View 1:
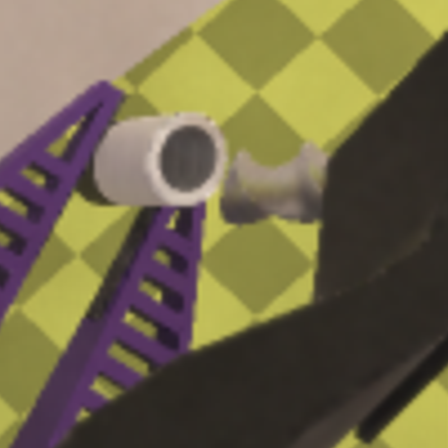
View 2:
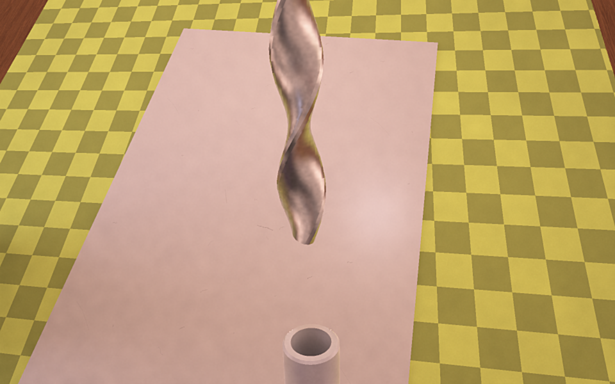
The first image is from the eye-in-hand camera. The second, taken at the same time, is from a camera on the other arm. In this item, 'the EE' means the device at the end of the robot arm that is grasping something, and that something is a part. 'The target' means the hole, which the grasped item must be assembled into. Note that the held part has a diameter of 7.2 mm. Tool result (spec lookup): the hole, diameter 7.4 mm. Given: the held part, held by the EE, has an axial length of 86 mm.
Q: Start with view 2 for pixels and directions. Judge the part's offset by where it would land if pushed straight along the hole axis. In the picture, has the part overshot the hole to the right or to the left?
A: It has overshot to the left.

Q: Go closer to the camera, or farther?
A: Farther.
